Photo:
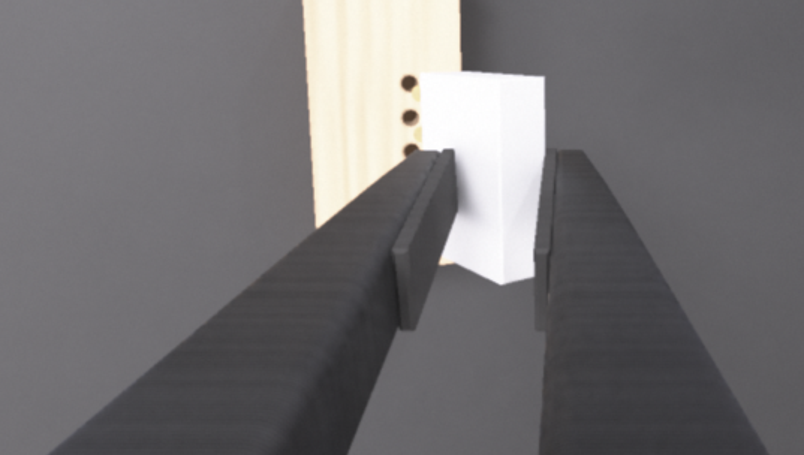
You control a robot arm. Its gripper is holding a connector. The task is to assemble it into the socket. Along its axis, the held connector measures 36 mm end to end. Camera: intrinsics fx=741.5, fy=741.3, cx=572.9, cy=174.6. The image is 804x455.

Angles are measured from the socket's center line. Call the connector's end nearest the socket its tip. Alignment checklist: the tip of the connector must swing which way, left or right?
right
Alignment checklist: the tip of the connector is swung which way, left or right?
left
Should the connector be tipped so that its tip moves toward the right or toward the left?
Its tip should move toward the right.
